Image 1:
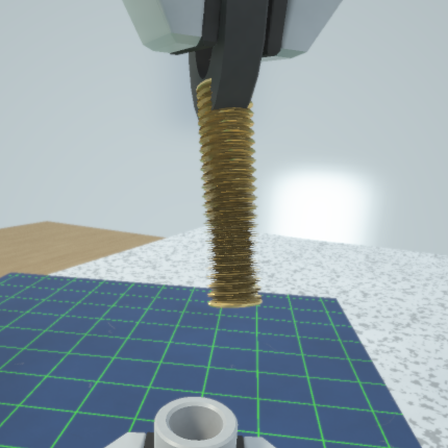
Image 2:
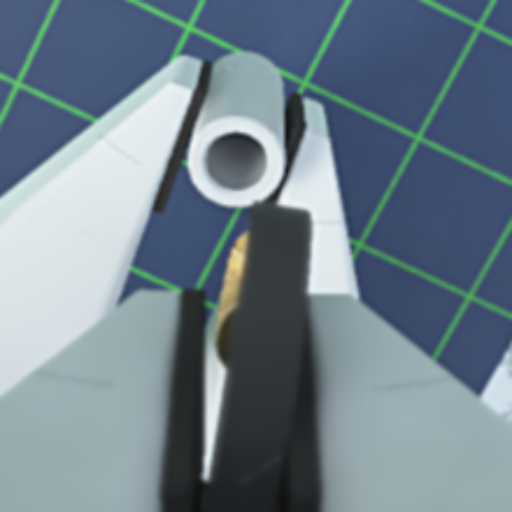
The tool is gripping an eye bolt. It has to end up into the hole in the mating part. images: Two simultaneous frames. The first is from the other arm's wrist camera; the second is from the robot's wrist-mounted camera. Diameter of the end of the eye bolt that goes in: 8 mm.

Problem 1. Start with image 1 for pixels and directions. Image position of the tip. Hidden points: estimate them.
(235, 304)
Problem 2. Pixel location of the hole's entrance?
(196, 419)
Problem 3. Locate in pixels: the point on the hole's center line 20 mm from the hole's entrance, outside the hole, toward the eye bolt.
(201, 306)
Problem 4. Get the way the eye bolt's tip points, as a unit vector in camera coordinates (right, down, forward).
[0.06, 1.00, 0.07]
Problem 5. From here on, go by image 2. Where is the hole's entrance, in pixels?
(236, 163)
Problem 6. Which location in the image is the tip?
(263, 259)
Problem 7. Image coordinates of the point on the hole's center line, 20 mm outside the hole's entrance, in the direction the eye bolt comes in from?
(229, 231)
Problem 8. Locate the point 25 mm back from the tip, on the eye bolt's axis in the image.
(259, 321)
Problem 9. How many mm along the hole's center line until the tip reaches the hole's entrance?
21.2 mm
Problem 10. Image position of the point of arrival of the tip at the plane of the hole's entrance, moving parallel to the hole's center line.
(265, 182)
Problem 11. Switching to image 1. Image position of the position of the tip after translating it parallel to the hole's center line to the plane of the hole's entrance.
(226, 426)
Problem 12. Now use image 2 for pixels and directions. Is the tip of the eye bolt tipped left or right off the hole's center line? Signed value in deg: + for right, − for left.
1.1
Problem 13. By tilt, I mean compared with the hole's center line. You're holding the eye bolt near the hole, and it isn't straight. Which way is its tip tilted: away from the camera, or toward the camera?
away
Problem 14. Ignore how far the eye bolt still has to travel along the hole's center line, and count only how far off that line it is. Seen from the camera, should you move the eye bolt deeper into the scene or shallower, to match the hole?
Shallower
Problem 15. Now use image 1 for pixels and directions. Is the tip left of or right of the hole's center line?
Right
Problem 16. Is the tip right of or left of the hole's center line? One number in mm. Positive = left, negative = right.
-4.9
